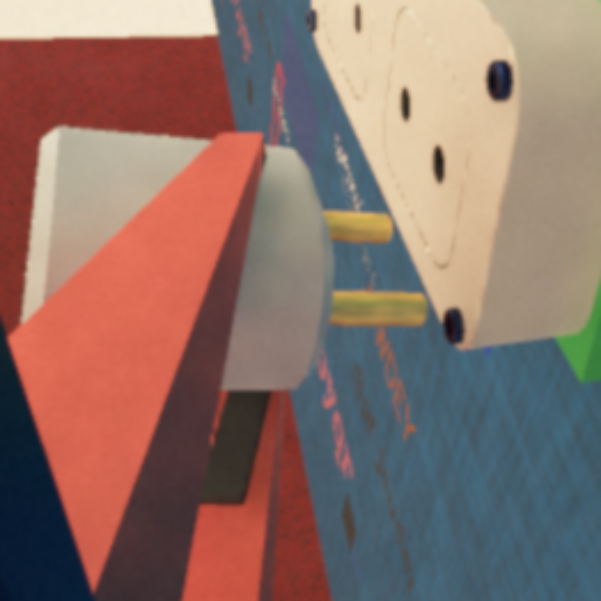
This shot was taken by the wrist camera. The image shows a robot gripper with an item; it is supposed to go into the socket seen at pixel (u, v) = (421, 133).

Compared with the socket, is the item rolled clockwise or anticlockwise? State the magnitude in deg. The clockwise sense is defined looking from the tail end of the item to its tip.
anticlockwise, 2°
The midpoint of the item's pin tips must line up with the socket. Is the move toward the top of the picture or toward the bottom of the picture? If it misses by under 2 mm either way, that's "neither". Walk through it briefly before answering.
Tip at (404, 267), socket at (421, 133)
Gap along the axis ≈ 9.6 mm
Pushed straight in, it lands at (466, 260)
Its miss has a component of 130.2 px toward the bottom of the picture
Scale that way ≈ 6.39 px/mm
Offset = 130.2 / 6.39 = 20.4 mm
=> up
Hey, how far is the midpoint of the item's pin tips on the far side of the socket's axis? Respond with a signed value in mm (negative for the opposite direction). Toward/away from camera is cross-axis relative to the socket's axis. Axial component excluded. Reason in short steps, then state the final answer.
Tip at (404, 267), socket at (421, 133)
Gap along the axis ≈ 9.6 mm
Pushed straight in, it lands at (466, 260)
Its miss has a component of 35.4 px nearer to the camera
Scale that way ≈ 2.09 px/mm
Offset = 35.4 / 2.09 = 16.9 mm
=> -16.9
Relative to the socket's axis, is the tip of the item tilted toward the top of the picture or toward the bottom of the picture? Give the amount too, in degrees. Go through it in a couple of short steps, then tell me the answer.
Tip at (404, 267)
30 mm back along its center line: (191, 258)
If it were straight, that would be at (189, 290)
The difference has a component of 32.4 px toward the top of the picture
At about 7.61 px/mm, that's 32.4 / 7.61 = 4.3 mm
Its tail end leans asin(4.3 / 30) = 8° that way, so its tip points toward the bottom of the picture
=> down, 8°
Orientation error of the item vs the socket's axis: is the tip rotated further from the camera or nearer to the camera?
further
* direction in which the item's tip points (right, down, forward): [0.91, 0.10, 0.40]
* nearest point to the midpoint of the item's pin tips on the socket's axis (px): (365, 136)
